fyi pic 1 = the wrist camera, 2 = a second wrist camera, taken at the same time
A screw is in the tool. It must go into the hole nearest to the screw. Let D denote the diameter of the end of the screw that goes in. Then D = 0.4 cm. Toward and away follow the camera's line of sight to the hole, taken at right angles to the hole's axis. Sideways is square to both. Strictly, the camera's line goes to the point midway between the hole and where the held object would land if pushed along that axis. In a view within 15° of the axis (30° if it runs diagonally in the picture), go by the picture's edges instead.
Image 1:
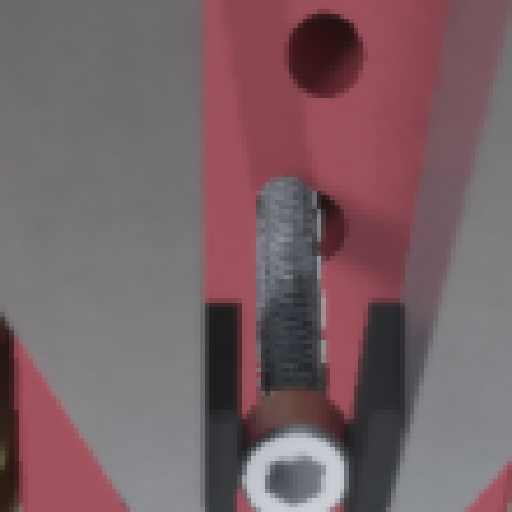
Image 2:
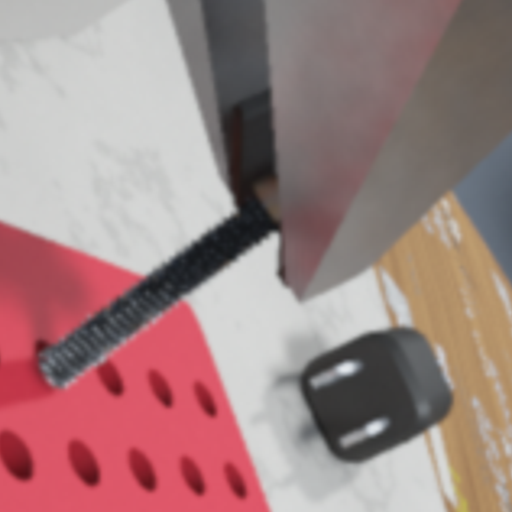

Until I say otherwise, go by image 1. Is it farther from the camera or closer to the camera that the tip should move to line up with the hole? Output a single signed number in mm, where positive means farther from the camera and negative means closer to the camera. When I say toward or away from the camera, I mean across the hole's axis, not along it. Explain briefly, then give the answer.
Image 1: tip at x=286, y=204, hole at x=309, y=228
Image 2: tip at x=49, y=373, hole at x=50, y=362
Let g be the gap along the axis, d the offset away from image 1's camera, and s the offset to the right in image 1
s ≈ -1.9 mm
In image 1 it looks -0.9 mm out along the axis: 0.42 g + 0.91 d + 0.02 s = -0.9
In image 2 it looks -0.5 mm out along the axis: 0.88 g + 0.38 d + 0.27 s = -0.5
Solving: g = 0.5 mm, d = -1.2 mm
Answer: 1.2
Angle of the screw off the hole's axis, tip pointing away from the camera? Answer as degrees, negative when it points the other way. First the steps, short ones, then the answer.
Tip at x=286, y=204
20 mm back along its center line: x=292, y=388
If it were straight, that would be at x=239, y=361
The difference has a component of 12.7 px farther from the camera
At about 16.69 px/mm, that's 12.7 / 16.69 = 0.8 mm
Its back end leans asin(0.8 / 20) = 2° that way, so its tip points closer to the camera
Answer: -2
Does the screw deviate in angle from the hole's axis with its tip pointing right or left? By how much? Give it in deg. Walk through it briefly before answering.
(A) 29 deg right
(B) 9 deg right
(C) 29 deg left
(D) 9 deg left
Tip at x=286, y=204
20 mm back along its center line: x=292, y=388
If it were straight, that would be at x=239, y=361
The difference has a component of 58.4 px right
At about 17.83 px/mm, that's 58.4 / 17.83 = 3.3 mm
Its back end leans asin(3.3 / 20) = 9° that way, so its tip points left
Answer: D
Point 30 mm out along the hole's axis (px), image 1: x=240, y=481
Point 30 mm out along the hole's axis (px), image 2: x=335, y=201
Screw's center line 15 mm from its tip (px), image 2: x=181, y=275
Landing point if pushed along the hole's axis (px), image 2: x=45, y=375
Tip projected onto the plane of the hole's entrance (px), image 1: x=287, y=201
